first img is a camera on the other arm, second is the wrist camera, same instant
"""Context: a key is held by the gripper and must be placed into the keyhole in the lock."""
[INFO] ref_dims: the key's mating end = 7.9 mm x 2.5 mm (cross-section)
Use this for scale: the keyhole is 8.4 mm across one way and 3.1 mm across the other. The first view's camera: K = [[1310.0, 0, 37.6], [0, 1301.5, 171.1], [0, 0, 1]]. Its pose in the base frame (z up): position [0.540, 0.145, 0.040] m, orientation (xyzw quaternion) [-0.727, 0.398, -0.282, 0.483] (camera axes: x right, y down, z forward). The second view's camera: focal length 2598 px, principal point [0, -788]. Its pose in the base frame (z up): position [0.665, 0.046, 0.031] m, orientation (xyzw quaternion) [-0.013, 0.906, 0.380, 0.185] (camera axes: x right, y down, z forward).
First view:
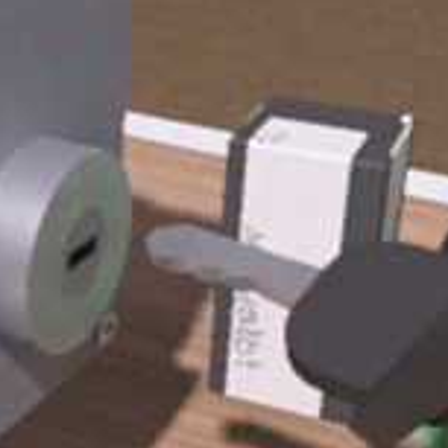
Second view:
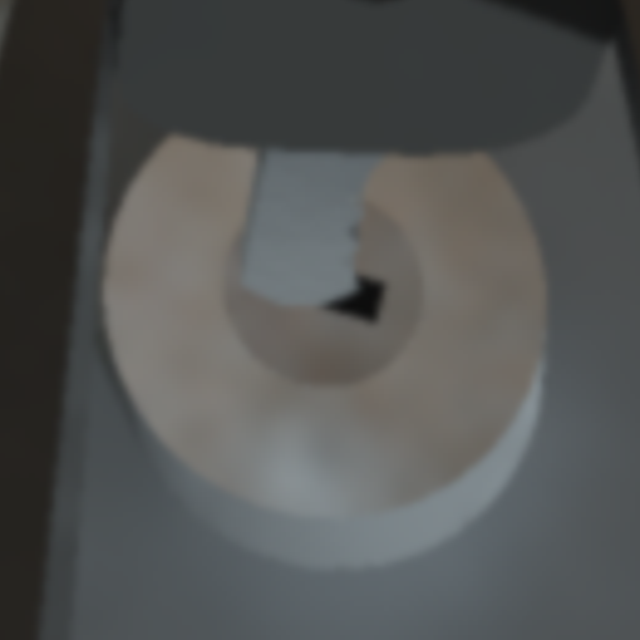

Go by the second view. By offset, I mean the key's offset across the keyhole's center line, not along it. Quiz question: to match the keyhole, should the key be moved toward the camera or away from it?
Away from it

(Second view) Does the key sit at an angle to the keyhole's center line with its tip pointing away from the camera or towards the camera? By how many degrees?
2.4° away

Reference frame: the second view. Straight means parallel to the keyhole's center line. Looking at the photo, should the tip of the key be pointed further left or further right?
It should be pointed further right.

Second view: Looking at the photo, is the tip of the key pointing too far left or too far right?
It's pointing too far left.

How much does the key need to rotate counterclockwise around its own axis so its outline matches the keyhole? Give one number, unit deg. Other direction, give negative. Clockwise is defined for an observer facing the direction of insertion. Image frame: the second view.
-17.9

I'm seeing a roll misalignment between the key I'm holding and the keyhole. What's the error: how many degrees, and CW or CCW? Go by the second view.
17.9° CCW
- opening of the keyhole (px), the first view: [82, 253]
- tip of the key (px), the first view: [152, 240]
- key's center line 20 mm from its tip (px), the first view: [278, 283]
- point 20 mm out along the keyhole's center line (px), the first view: [208, 288]
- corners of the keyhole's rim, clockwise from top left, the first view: [67, 253], [96, 233], [95, 252], [67, 273]
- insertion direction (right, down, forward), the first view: [-0.85, -0.22, 0.48]
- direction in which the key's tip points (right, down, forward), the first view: [-0.78, -0.25, 0.58]
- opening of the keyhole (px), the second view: [322, 285]
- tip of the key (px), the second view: [297, 286]
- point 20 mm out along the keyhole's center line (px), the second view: [313, 153]
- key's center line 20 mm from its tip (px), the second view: [327, 157]
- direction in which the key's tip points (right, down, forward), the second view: [0.00, 0.69, 0.73]
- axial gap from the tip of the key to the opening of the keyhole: 11.1 mm
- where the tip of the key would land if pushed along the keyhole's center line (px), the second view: [304, 354]
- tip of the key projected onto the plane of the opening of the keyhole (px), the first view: [83, 222]

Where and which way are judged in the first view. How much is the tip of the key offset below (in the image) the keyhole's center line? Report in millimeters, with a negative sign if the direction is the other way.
-4.4

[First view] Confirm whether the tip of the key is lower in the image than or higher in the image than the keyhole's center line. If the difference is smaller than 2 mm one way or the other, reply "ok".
higher
